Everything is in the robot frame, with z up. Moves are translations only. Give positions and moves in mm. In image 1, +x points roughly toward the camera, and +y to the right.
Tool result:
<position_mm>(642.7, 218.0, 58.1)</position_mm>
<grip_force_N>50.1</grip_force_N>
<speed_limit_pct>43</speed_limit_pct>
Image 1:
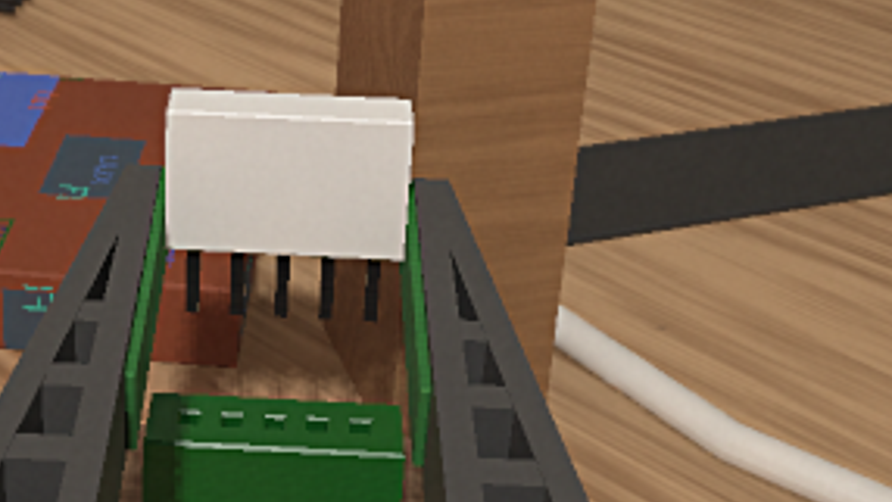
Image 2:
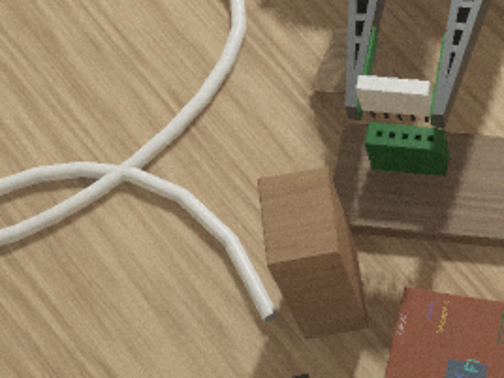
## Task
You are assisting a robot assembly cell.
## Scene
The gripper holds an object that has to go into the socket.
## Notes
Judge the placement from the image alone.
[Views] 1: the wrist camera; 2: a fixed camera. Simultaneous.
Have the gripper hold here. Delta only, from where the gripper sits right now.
(0.0, 0.0, 0.0)
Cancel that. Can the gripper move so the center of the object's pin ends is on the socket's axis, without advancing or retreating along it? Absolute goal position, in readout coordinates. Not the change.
(642.5, 217.9, 58.1)
